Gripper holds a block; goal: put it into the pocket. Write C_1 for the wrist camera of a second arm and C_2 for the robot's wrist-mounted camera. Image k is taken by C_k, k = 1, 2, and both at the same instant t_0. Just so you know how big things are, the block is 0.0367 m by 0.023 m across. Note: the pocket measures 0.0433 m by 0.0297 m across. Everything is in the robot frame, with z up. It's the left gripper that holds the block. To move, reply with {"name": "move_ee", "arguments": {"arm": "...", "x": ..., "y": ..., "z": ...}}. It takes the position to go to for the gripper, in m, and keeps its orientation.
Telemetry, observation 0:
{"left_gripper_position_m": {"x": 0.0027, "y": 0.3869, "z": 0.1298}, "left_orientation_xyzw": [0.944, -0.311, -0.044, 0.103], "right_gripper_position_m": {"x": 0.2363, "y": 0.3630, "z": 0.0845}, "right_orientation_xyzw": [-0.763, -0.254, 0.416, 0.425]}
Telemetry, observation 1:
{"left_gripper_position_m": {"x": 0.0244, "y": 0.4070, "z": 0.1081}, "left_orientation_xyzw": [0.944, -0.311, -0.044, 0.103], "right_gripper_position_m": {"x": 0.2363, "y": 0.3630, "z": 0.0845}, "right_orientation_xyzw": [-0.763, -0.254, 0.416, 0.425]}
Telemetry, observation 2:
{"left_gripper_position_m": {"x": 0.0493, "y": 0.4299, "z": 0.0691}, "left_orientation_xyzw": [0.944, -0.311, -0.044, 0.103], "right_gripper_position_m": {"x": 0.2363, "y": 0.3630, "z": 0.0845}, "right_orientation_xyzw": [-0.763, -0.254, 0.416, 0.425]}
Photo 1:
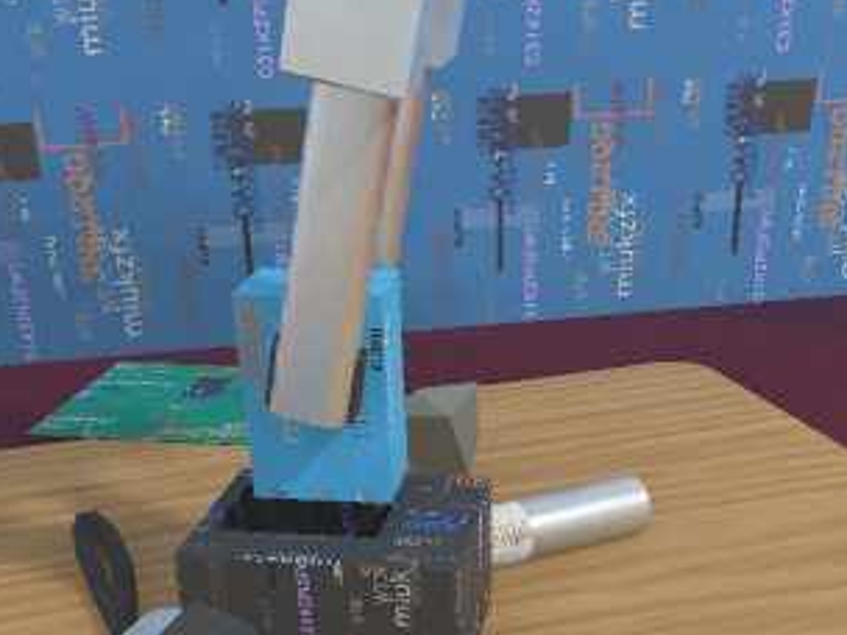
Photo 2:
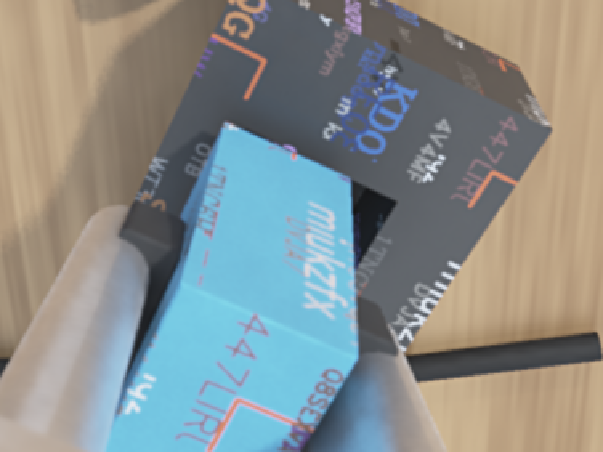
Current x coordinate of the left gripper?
0.0493 m

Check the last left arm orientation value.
[0.944, -0.311, -0.044, 0.103]

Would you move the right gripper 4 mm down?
{"name": "move_ee", "arguments": {"arm": "right", "x": 0.2363, "y": 0.3630, "z": 0.0805}}
